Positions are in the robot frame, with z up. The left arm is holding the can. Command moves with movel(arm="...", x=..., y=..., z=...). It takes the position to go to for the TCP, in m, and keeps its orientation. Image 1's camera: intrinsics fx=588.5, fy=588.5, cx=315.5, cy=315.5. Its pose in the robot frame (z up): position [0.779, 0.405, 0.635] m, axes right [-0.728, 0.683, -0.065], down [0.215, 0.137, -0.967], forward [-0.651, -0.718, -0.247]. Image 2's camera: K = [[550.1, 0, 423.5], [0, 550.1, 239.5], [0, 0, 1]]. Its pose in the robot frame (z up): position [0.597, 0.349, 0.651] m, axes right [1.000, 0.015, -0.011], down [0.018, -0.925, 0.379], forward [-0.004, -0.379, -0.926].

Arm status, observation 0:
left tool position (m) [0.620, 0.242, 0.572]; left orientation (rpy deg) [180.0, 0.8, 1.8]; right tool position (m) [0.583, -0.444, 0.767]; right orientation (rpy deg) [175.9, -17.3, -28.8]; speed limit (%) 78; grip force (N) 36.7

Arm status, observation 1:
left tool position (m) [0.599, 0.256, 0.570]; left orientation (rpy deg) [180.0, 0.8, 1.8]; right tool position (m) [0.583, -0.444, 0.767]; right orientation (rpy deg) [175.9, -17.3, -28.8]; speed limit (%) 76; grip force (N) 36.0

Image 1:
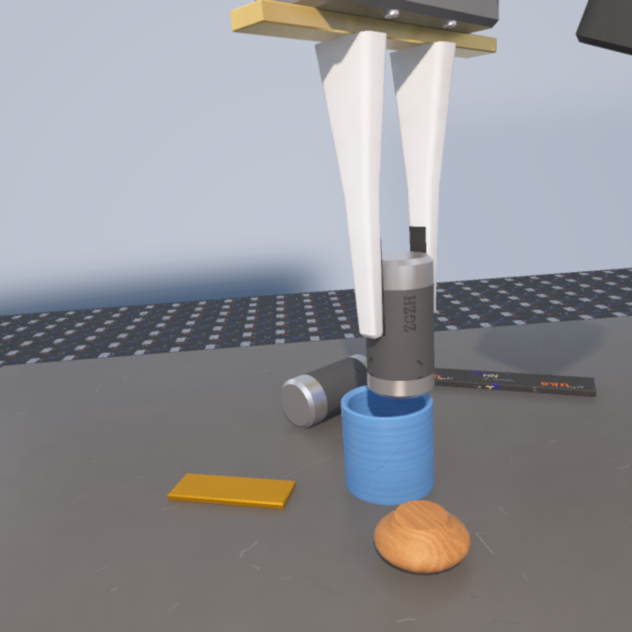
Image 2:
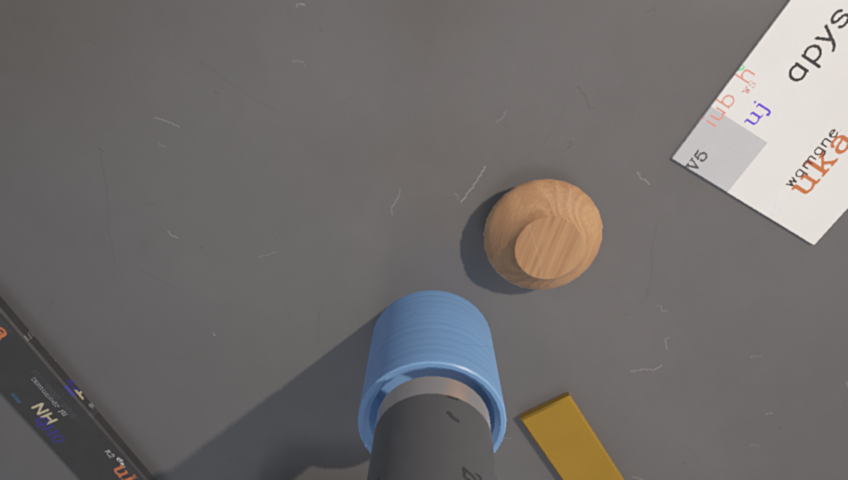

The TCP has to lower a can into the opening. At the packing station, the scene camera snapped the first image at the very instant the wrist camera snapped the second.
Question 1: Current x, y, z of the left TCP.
[0.599, 0.256, 0.570]

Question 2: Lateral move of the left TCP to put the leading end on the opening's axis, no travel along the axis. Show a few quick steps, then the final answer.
Now at [0.599, 0.256, 0.570]
Move by [0.000, -0.008, 0.000]
x: 0.599 + 0.000 = 0.599
y: 0.256 - 0.008 = 0.248
z: 0.570 + 0.000 = 0.570
Final answer: movel(arm="left", x=0.599, y=0.248, z=0.570)
